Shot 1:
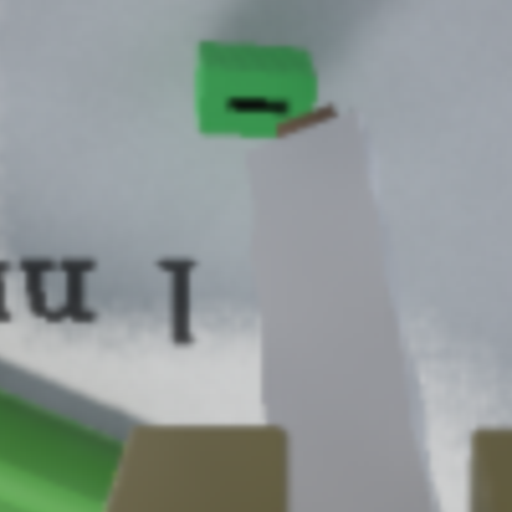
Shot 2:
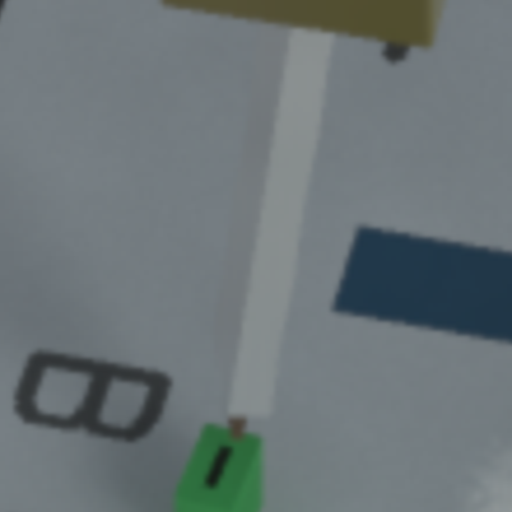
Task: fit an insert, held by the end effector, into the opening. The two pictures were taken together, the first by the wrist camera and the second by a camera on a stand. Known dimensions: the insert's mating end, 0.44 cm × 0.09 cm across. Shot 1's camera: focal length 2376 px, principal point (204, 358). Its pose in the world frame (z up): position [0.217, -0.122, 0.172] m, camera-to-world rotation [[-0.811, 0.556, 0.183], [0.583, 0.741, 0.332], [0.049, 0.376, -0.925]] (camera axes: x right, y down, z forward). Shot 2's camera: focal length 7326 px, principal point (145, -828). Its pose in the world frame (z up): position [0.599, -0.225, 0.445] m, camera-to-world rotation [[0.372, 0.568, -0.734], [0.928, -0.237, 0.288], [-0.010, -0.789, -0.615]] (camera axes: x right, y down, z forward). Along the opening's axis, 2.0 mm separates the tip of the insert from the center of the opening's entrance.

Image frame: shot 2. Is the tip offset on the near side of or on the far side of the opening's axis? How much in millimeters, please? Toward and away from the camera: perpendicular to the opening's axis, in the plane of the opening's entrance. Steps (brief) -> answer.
Shot 2: tip at (233, 419), opening at (218, 466)
Shot 1: tip at (306, 118), opening at (258, 105)
Let g be the gap along the axis, d the offset away from shot 2's camera, and s the offset to the right in shot 2
s ≈ 1.2 mm
In shot 2 it looks 3.7 mm out along the axis: 0.67 g + 0.74 d = 3.7
In shot 1 it looks 3.1 mm across the axis (right is positive): 1.0 d - 0.01 s = 3.1
Solving: g = 2.1 mm, d = 3.1 mm
Final answer: 3.1 mm to the far side
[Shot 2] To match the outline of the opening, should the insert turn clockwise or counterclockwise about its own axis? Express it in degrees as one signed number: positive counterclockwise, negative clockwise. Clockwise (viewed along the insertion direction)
-27
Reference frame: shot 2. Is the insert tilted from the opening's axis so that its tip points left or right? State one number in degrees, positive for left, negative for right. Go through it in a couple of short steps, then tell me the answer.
Tip at (233, 419)
30 mm back along its center line: (274, 171)
If it were straight, that would be at (232, 152)
The difference has a component of 41.9 px right
At about 13.06 px/mm, that's 41.9 / 13.06 = 3.2 mm
Its rear end leans asin(3.2 / 30) = 6° that way, so its tip points left
Final answer: 6
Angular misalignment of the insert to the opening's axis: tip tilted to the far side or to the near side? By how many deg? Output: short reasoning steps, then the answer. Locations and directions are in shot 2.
Tip at (233, 419)
30 mm back along its center line: (274, 171)
If it were straight, that would be at (232, 152)
The difference has a component of 17.7 px to the near side
At about 9.42 px/mm, that's 17.7 / 9.42 = 1.9 mm
Its rear end leans asin(1.9 / 30) = 4° that way, so its tip points to the far side
Final answer: 4° to the far side
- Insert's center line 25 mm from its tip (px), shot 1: (327, 278)
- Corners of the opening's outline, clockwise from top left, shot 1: (227, 95), (290, 100), (288, 114), (225, 110)
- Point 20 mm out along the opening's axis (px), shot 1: (280, 192)
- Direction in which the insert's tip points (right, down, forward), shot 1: [-0.01, -0.48, 0.88]
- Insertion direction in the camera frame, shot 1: [-0.05, -0.38, 0.93]
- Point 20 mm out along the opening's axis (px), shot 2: (217, 291)
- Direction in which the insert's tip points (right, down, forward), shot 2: [-0.10, 0.74, 0.66]
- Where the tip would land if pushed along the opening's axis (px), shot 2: (233, 437)
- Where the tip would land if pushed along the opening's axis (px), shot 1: (304, 110)
